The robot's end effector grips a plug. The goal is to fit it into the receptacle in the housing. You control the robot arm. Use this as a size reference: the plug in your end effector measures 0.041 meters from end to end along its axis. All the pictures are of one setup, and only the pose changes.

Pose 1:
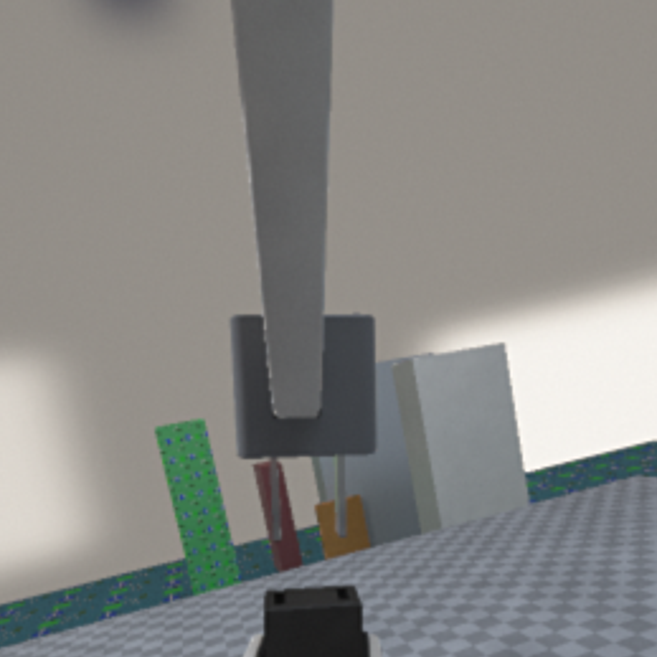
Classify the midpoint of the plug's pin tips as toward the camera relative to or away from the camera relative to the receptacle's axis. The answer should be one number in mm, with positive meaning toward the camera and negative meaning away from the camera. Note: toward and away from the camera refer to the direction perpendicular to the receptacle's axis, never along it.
0.0
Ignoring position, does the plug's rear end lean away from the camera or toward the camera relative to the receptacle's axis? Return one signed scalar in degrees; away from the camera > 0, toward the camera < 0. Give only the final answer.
0
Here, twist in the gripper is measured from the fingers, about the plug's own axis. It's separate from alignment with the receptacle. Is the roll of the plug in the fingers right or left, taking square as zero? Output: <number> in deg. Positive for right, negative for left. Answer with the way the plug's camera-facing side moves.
0
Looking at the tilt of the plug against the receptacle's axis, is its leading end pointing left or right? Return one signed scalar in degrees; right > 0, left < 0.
0
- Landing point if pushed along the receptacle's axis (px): (311, 595)

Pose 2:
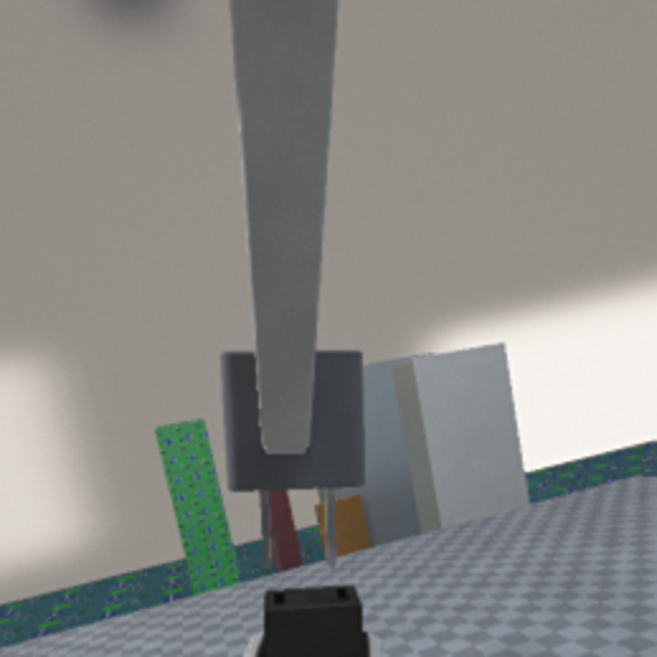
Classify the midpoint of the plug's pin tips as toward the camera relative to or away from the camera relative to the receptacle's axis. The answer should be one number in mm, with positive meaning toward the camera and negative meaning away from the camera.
-0.9
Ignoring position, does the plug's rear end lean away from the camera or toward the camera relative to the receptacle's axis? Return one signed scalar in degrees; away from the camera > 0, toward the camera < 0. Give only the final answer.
0
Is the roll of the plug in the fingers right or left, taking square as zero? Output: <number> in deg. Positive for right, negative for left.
0
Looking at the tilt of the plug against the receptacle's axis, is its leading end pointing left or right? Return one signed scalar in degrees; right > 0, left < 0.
0
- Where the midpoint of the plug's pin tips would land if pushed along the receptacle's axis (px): (300, 595)

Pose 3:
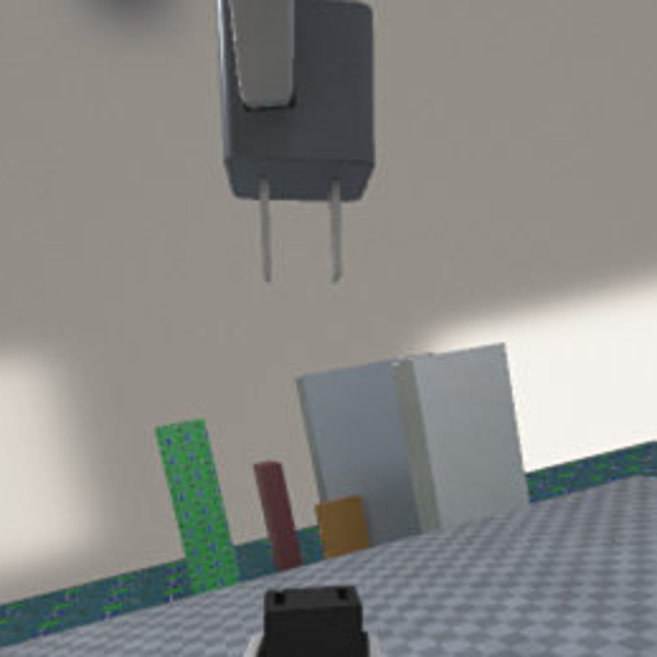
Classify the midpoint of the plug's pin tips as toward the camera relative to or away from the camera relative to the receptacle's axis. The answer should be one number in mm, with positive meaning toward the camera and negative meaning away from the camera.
0.0
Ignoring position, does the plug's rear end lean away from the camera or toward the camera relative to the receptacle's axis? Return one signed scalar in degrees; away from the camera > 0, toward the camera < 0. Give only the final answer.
0
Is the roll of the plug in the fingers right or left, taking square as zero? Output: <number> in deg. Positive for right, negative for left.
+14
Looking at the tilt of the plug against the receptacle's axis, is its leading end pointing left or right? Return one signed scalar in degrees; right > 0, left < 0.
0
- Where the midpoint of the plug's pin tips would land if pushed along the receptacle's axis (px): (313, 595)

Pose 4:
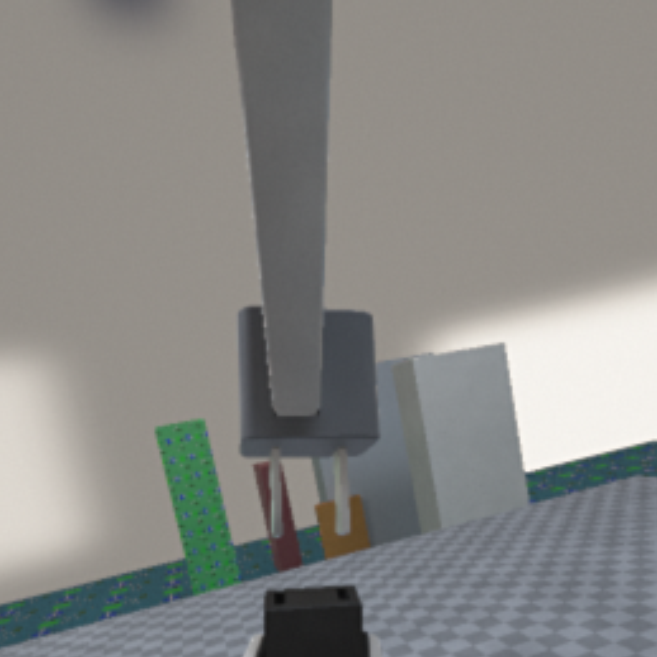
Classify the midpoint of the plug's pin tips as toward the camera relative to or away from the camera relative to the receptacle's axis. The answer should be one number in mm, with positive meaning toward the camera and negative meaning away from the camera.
+4.7
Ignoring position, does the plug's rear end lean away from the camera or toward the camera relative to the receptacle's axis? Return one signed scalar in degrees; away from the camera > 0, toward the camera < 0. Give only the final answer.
+16
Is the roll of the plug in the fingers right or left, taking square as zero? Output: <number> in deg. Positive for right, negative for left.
+6
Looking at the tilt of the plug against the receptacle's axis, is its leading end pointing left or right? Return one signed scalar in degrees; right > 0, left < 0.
0
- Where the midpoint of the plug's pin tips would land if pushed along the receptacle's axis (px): (313, 604)

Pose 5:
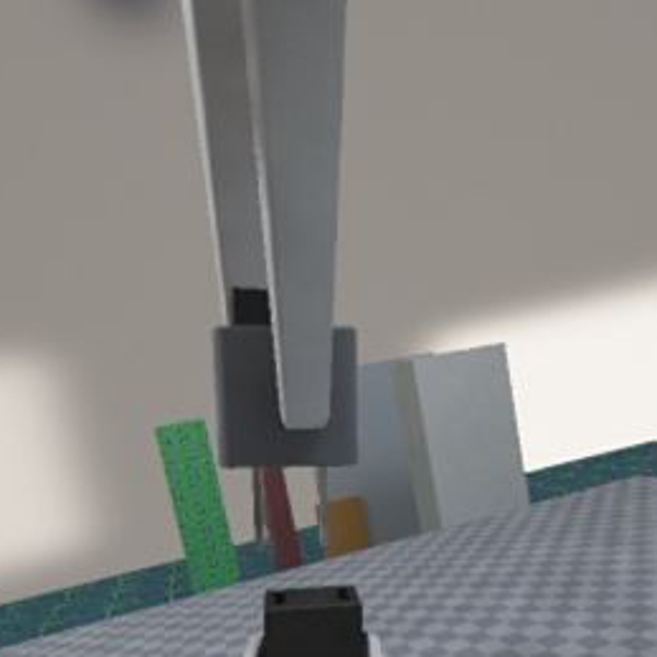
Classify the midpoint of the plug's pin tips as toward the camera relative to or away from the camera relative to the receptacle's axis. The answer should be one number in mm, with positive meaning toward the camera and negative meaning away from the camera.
-0.4
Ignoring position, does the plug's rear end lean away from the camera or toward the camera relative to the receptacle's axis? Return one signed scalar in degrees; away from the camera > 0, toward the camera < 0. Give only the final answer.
0
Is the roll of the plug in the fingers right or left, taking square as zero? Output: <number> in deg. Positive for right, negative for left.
-22
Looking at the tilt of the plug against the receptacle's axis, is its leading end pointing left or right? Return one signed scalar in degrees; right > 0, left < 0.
-1
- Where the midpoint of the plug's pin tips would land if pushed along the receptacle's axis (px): (294, 596)

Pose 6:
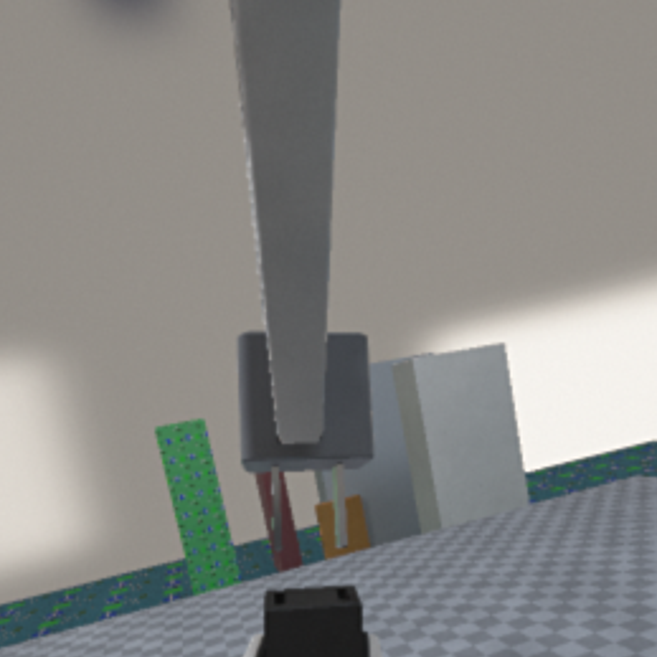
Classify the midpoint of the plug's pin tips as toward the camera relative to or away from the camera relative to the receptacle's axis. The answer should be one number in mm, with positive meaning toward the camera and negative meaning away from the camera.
-0.2
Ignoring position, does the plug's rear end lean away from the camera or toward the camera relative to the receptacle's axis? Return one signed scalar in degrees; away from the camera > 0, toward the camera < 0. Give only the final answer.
+14
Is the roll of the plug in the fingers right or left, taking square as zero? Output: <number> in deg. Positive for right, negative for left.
0
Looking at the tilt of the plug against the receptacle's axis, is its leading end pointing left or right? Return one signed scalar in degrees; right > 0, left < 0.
0
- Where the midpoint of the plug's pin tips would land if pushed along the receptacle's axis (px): (311, 595)
